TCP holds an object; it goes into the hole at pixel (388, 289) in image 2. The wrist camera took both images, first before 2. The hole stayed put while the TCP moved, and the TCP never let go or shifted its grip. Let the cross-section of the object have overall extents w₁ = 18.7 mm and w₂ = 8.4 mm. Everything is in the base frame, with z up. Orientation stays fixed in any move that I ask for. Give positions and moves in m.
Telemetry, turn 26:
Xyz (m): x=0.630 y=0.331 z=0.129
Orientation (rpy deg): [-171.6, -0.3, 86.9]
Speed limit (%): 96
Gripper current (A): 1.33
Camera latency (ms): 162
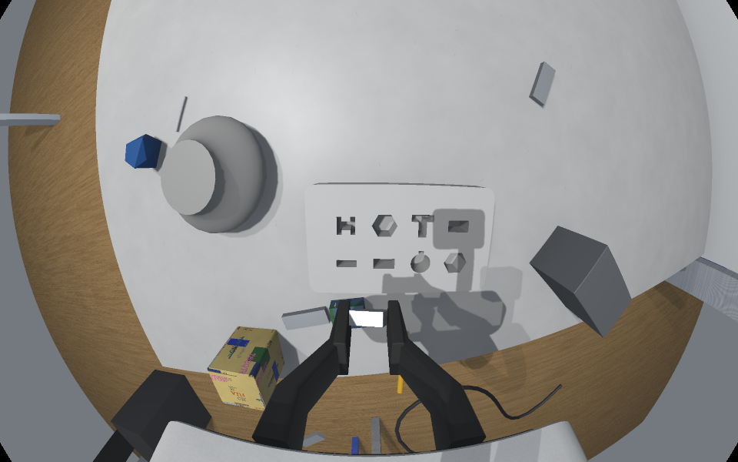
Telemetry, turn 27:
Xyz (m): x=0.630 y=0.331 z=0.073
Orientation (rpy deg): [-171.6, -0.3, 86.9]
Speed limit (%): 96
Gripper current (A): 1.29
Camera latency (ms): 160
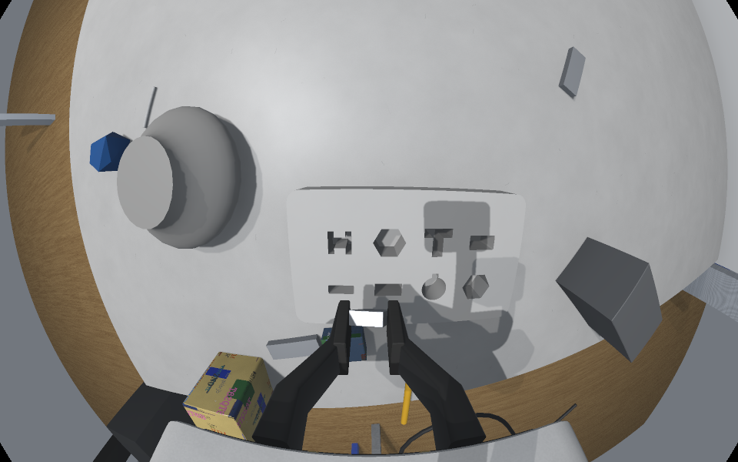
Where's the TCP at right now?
x=0.630 y=0.331 z=0.073

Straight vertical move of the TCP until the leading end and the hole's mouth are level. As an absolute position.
x=0.630 y=0.331 z=0.061

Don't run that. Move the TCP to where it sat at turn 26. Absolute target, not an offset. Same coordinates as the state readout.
x=0.630 y=0.331 z=0.129

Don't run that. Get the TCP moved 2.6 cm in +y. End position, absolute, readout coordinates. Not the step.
x=0.630 y=0.357 z=0.073
